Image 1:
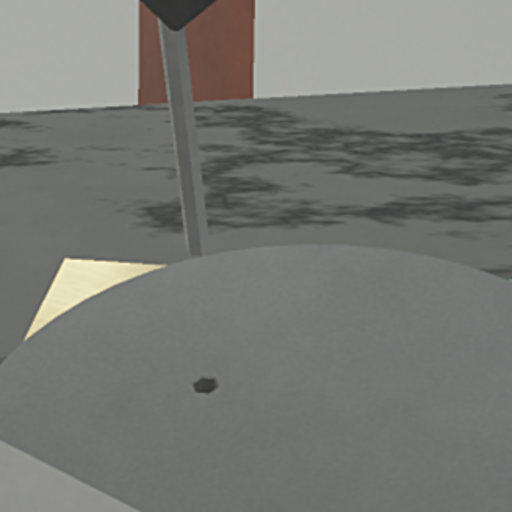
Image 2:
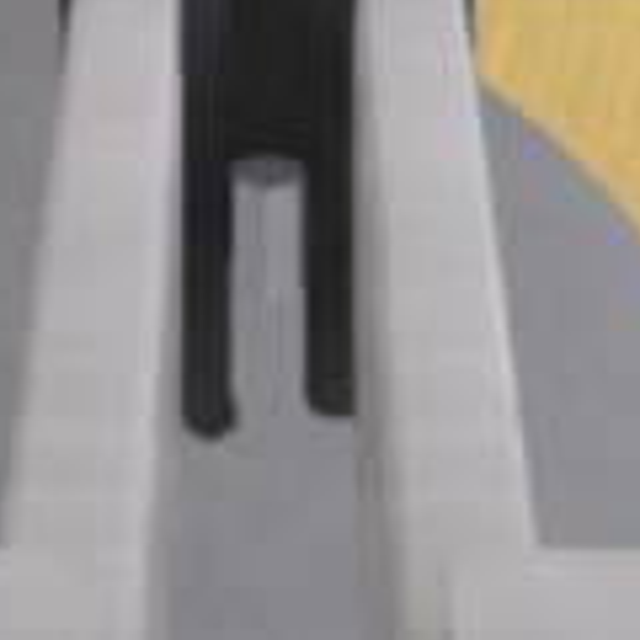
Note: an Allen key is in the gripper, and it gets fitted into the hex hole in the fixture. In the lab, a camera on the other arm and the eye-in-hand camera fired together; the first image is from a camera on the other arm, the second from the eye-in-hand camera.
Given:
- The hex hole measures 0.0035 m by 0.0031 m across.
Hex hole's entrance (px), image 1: [205, 384]
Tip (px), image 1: [198, 250]
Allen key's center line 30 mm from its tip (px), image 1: [174, 49]
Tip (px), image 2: [267, 279]
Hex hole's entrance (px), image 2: [209, 412]
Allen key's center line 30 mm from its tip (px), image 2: [267, 27]
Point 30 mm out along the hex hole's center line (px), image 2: [202, 200]
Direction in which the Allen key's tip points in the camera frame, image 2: [0.00, 0.57, 0.82]
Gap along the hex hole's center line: 20 mm
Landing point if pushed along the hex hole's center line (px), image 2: [267, 416]
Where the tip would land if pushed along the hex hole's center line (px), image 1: [212, 368]
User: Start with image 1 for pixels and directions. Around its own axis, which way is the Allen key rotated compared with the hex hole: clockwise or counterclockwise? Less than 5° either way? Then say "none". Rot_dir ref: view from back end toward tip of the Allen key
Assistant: none
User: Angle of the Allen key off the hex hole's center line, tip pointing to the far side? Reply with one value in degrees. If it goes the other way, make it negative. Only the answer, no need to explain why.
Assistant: 0
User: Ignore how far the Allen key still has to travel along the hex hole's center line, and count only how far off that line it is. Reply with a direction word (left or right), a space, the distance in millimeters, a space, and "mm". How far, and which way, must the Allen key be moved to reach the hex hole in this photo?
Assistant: left 1 mm
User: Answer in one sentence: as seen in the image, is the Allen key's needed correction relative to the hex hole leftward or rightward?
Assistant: Its needed correction is leftward.
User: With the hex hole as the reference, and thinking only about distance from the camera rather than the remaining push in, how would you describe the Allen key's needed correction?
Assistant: Closer to the camera
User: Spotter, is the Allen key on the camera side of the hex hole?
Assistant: No
